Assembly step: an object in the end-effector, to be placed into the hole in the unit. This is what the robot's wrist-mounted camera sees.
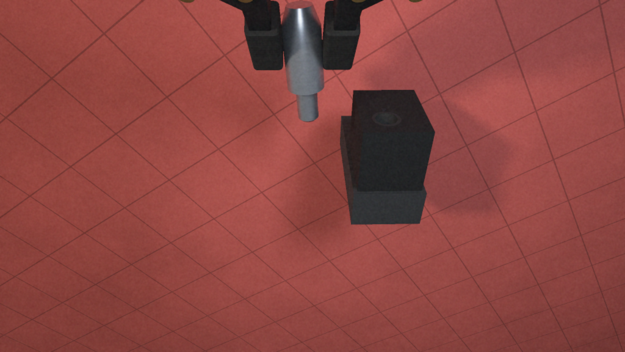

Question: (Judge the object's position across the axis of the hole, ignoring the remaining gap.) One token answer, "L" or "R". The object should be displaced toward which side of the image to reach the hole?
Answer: R

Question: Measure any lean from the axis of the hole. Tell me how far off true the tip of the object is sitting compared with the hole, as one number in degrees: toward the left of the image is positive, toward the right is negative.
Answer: -4°

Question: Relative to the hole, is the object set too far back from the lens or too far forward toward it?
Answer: Too far forward toward the lens, 4.0 mm.

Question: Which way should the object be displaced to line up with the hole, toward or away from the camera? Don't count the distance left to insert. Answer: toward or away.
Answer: away
